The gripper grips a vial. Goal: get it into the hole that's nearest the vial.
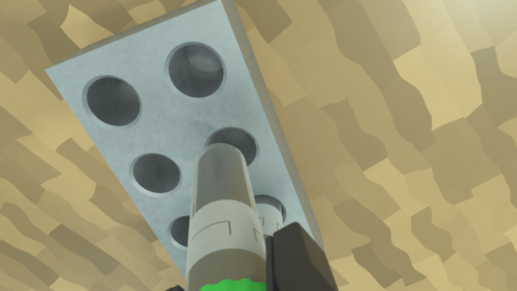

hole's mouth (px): (232, 151)
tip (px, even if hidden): (219, 166)
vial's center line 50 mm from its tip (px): (224, 220)
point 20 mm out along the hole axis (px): (229, 169)
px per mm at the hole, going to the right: 1.6
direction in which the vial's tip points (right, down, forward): [-0.13, -0.40, 0.91]
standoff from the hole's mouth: 27.4 mm
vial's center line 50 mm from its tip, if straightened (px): (207, 229)
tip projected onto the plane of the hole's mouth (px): (224, 142)

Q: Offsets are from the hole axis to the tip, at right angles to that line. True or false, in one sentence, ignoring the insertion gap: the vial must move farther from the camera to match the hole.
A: True, it must move farther from the camera.

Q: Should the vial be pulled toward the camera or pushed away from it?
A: pushed

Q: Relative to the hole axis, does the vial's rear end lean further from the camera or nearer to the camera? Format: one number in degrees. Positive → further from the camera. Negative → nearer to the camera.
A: -7

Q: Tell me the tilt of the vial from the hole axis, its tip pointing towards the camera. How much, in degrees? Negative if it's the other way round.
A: -7

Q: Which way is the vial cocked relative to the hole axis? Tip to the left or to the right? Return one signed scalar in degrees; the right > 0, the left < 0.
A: -7
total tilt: 10°
